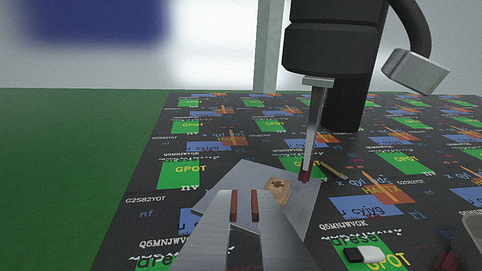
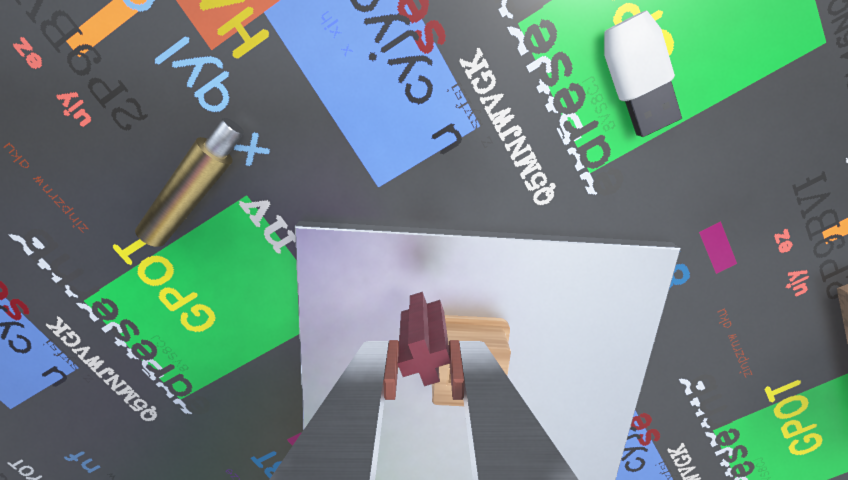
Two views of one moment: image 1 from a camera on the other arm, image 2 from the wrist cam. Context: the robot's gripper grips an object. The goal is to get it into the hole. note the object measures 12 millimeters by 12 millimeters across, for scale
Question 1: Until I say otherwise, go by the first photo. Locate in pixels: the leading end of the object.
[303, 180]
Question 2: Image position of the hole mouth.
[277, 183]
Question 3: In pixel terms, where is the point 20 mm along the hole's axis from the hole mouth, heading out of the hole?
[279, 168]
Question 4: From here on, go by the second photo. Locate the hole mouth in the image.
[470, 378]
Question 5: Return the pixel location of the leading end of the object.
[422, 311]
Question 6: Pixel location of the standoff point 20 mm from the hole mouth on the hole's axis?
[477, 424]
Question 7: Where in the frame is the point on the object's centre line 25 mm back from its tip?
[424, 358]
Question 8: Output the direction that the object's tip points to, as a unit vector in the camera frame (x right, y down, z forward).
[-0.02, -0.30, 0.95]
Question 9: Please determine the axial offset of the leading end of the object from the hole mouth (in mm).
3 mm
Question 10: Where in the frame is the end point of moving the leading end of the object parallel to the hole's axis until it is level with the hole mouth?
[422, 306]
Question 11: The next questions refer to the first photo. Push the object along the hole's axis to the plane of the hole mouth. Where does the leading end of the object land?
[302, 182]
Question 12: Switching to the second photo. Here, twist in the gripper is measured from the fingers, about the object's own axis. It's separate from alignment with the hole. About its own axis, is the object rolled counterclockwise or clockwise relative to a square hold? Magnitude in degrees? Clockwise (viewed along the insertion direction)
counterclockwise, 18 degrees
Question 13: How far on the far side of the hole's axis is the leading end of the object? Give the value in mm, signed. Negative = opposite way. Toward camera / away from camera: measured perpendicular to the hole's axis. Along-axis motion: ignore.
-27
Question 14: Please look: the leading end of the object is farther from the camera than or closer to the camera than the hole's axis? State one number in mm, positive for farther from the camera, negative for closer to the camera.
-27
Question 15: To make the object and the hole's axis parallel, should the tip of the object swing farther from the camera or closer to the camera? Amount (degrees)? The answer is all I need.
closer, 3 degrees
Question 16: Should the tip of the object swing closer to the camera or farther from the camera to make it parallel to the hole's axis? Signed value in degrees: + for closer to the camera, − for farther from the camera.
3
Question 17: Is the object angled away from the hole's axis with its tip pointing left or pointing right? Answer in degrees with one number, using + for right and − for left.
-1
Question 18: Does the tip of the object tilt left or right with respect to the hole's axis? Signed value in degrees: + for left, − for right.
1
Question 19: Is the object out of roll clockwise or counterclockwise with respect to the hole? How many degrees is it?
counterclockwise, 21 degrees
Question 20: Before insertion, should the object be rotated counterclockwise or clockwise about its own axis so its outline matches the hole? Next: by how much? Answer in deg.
clockwise, 21 degrees
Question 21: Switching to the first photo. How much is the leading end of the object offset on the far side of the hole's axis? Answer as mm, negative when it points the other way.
12
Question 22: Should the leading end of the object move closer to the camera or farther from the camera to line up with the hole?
closer
